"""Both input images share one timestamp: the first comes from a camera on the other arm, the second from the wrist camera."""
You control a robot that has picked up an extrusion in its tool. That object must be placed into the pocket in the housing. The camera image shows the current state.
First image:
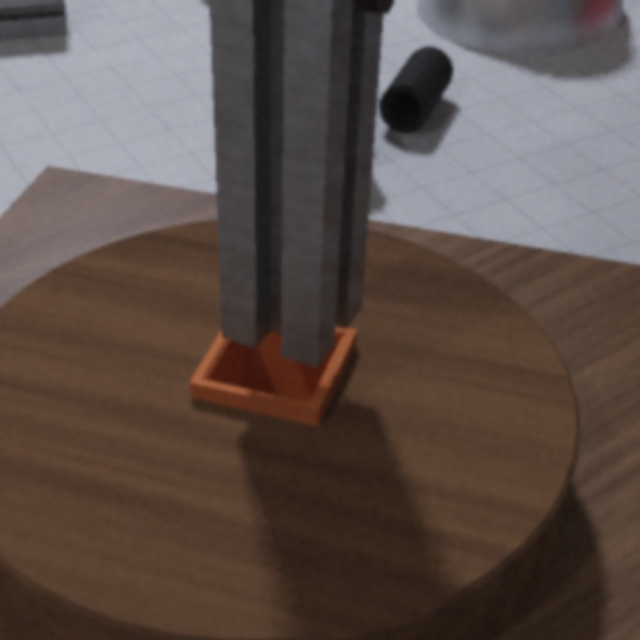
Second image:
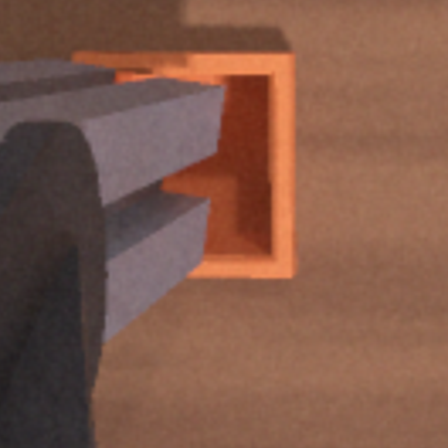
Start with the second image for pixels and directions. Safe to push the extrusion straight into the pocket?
No. Turn the extrusion 8° counterclockwise, as seen from its back end. Shift the extrusion 4 mm right and 1 mm down in the image. Then push it straight in.
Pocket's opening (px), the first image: (274, 355)
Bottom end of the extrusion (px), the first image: (292, 322)
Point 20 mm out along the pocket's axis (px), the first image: (275, 272)
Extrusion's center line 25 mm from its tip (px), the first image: (294, 209)
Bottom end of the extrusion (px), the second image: (126, 161)
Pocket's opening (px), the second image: (180, 165)
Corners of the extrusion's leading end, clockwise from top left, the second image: (53, 58), (225, 86), (201, 263), (32, 232)
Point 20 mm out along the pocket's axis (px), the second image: (140, 183)
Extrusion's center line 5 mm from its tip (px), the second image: (115, 165)
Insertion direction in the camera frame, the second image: [0.00, 0.03, 1.00]
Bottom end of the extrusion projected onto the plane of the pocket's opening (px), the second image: (147, 153)
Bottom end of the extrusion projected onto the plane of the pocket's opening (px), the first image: (291, 363)
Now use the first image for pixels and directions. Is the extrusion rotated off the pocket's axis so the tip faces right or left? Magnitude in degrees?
0°
